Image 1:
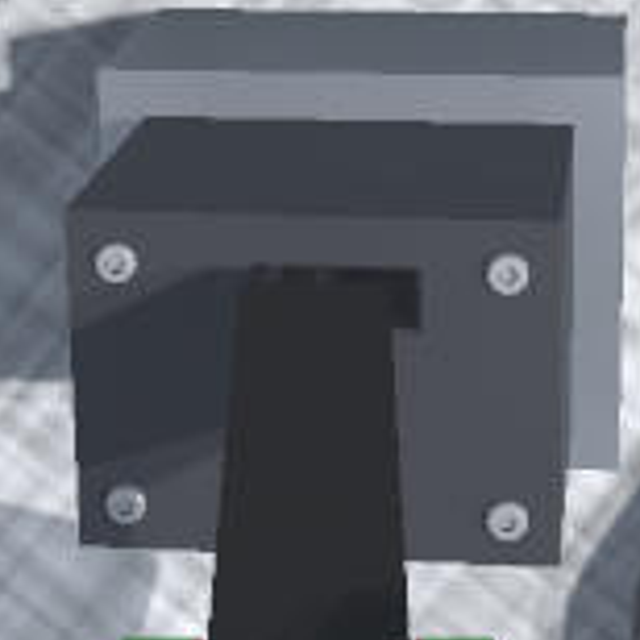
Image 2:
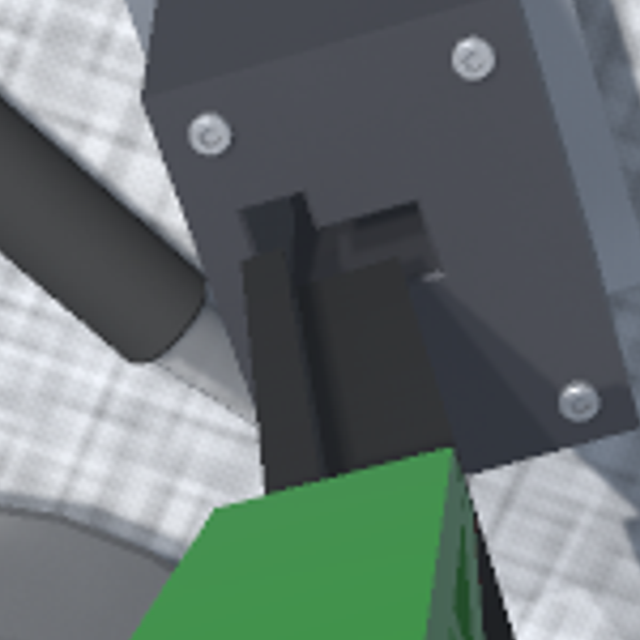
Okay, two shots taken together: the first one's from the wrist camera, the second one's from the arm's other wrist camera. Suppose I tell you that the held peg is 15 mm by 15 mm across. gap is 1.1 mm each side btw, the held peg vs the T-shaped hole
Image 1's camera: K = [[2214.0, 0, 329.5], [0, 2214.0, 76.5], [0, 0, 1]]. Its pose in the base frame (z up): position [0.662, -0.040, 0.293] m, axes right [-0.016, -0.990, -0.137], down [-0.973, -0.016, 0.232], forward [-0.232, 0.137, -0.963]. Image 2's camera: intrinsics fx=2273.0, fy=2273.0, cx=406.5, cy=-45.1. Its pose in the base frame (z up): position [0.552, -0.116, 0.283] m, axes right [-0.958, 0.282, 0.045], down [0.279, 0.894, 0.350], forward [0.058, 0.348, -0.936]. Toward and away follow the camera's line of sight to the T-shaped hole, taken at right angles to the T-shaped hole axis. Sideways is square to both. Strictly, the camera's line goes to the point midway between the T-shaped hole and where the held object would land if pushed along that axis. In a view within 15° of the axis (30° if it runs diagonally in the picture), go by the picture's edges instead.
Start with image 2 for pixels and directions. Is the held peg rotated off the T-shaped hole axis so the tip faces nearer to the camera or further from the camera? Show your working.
Tip at (333, 304)
30 mm back along its center line: (358, 422)
If it were straight, that would be at (339, 472)
The difference has a component of 46.1 px nearer to the camera
At about 9.82 px/mm, that's 46.1 / 9.82 = 4.7 mm
Its back end leans asin(4.7 / 30) = 9° that way, so its tip points further from the camera
Answer: Further
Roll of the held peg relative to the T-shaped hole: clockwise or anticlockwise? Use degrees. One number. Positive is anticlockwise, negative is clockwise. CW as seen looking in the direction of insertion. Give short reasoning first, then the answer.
Across its tip, its midline runs from (269, 323) to (398, 284)
Matched to the T-shaped hole, that would run from (269, 325) to (397, 283)
So it's rolled about 1° clockwise
Answer: -1
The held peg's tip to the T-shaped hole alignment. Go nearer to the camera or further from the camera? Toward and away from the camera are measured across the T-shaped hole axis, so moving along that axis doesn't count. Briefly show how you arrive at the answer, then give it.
Image 2: tip at (333, 304), T-shaped hole at (347, 261)
Image 1: tip at (314, 346), T-shaped hole at (335, 347)
Let g be the gap along the axis, d the offset away from image 2's camera, and s the offset to the right in image 2
s ≈ -1.6 mm
In image 2 it looks 4.1 mm out along the axis: 0.47 g + 0.88 d + 0.01 s = 4.1
In image 1 it looks -2.0 mm across the axis (right is positive): -1.0 d + 0.1 s = -2.0
Solving: g = 5.3 mm, d = 1.8 mm
Answer: Nearer
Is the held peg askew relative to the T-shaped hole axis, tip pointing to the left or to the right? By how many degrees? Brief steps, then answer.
Tip at (333, 304)
30 mm back along its center line: (358, 422)
If it were straight, that would be at (339, 472)
The difference has a component of 21.6 px to the right
At about 11.41 px/mm, that's 21.6 / 11.41 = 1.9 mm
Its back end leans asin(1.9 / 30) = 4° that way, so its tip points to the left
Answer: Left, 4 deg
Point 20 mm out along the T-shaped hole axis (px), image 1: (307, 420)
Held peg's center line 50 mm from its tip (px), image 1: (310, 621)
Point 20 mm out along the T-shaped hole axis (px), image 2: (352, 362)
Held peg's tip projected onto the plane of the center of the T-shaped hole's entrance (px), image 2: (333, 278)
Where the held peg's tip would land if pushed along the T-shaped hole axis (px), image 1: (321, 328)
